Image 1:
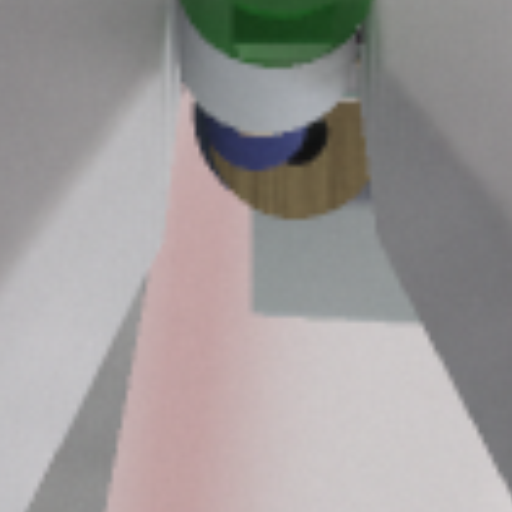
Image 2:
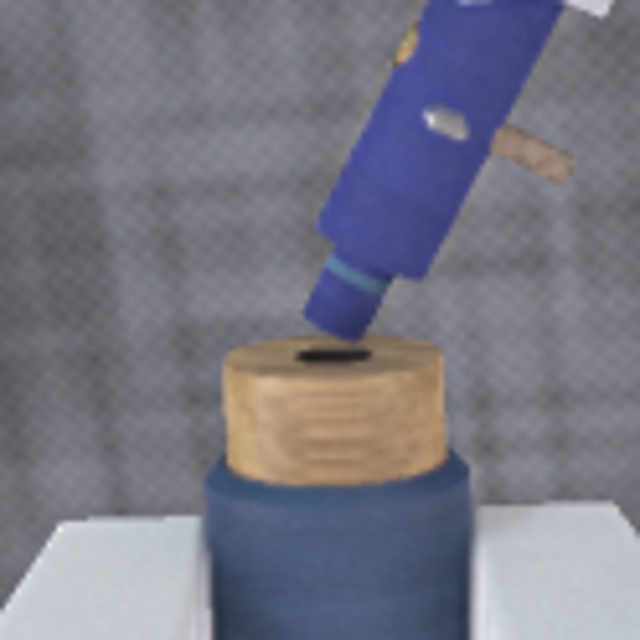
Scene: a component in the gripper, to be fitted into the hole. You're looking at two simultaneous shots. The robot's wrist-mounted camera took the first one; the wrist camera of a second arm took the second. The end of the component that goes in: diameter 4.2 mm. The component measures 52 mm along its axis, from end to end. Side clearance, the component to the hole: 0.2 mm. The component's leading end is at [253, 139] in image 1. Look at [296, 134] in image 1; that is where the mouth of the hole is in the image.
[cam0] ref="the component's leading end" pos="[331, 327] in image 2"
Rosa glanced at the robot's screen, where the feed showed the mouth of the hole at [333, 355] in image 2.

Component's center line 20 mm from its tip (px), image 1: [263, 65]
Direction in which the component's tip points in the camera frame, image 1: [-0.07, 0.40, 0.91]
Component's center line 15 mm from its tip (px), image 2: [439, 115]
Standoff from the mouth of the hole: 1.1 mm
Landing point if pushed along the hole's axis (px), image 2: [331, 344]
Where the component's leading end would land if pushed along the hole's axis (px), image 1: [253, 136]
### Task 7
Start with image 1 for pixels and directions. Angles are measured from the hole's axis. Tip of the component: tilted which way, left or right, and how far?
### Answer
2° to the left
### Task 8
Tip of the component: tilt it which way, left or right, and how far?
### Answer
2° to the right
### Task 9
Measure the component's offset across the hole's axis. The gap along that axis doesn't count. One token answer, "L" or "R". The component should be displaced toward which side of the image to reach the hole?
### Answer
R
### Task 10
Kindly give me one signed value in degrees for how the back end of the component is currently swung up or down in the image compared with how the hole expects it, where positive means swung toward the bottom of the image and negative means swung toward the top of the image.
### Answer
-28°
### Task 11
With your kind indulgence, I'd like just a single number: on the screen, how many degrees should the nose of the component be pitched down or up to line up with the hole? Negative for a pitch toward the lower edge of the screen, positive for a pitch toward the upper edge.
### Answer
+28°
